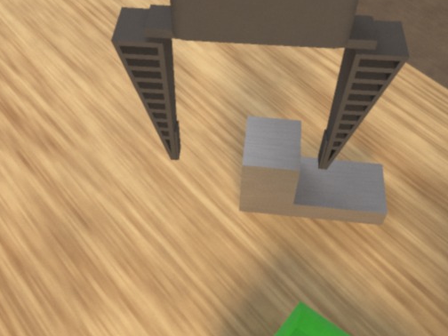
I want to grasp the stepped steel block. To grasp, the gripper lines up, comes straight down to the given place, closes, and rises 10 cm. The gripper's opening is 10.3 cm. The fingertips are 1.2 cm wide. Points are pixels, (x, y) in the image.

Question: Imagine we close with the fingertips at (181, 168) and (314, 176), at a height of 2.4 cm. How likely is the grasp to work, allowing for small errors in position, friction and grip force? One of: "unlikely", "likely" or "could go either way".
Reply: likely
